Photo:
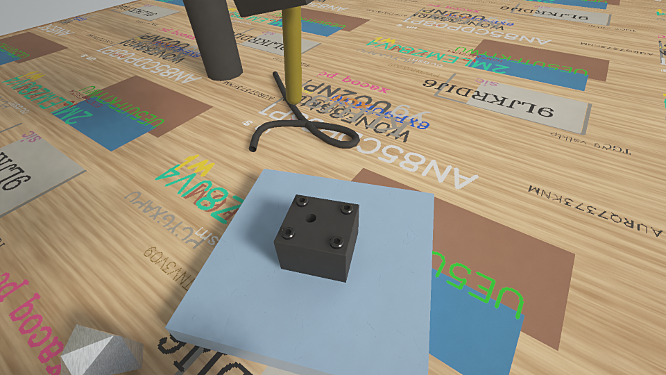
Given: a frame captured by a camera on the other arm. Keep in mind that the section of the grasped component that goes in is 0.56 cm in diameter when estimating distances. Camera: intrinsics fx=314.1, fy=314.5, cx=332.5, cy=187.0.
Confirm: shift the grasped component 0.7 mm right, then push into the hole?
No. Swing the grasped component's top 5° left and 5° to the far side, pivoting on its tip. Then make that move, and slide it straight in.
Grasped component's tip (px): (294, 103)
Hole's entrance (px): (310, 218)
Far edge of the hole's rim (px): (310, 213)
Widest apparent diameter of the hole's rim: 12 px
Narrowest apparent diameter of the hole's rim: 9 px
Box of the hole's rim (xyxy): [304, 213, 316, 222]
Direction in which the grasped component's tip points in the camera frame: [-0.07, 0.67, 0.74]
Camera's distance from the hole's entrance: 15.9 cm
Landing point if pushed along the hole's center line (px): (309, 218)
